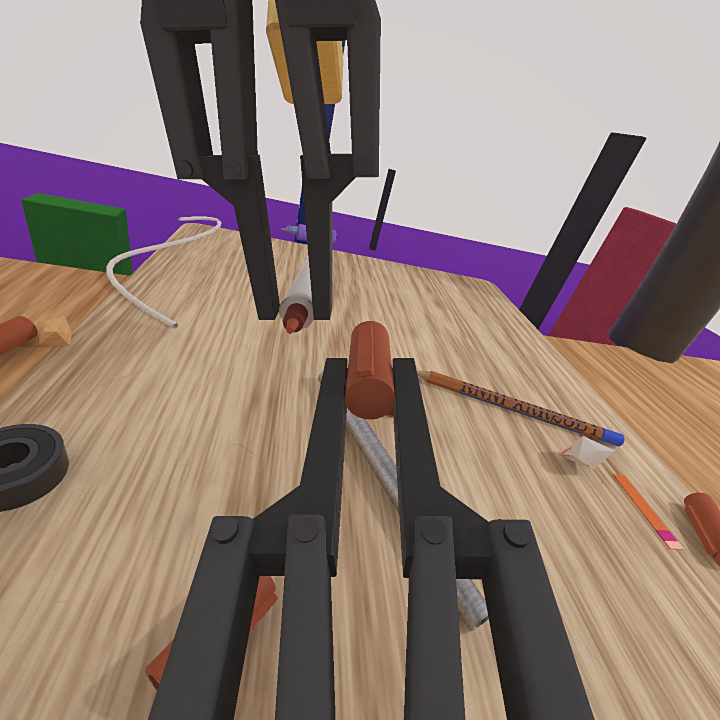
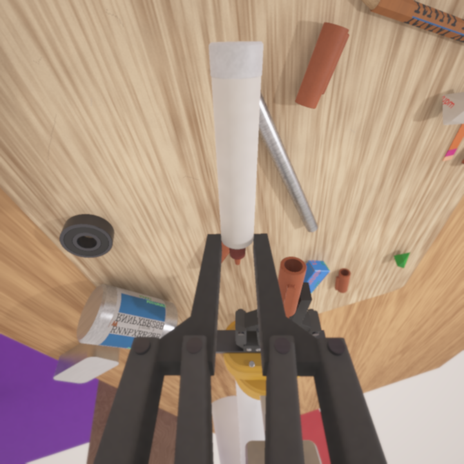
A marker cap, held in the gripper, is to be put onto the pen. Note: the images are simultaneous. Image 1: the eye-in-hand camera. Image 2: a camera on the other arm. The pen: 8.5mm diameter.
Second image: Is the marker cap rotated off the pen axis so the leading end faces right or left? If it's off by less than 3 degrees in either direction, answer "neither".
neither
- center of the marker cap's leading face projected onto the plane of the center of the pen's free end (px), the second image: (294, 260)
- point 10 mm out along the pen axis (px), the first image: (284, 343)
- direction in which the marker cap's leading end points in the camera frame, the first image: [0.02, -0.49, 0.87]
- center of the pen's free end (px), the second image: (237, 263)
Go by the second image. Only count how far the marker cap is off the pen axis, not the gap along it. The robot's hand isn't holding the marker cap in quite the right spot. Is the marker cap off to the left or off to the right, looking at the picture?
It's off to the right.
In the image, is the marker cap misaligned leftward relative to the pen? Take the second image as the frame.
No
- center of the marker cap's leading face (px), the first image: (369, 337)
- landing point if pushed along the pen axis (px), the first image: (369, 334)
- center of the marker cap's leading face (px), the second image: (293, 265)
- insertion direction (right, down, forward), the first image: [0.02, -0.49, 0.87]
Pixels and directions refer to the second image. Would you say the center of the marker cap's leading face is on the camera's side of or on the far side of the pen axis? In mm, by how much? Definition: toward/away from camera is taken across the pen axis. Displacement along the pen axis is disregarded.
far side, 6.1 mm
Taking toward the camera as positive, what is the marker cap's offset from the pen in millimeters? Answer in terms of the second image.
-6.1 mm
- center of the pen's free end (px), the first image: (289, 330)
